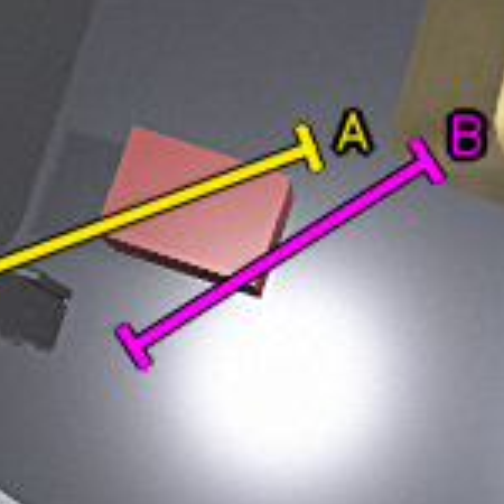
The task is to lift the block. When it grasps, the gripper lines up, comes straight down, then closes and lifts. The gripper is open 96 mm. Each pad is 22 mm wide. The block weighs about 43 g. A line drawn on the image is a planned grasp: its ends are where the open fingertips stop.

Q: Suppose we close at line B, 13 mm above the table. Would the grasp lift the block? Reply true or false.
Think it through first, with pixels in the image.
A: Open fingertips: (133, 346) and (426, 161)
Way in: clear.
The fingers overlap it by 23 mm from their tips.
They meet a corner or a slope.
That's too steep for friction to hold.
Answer: false
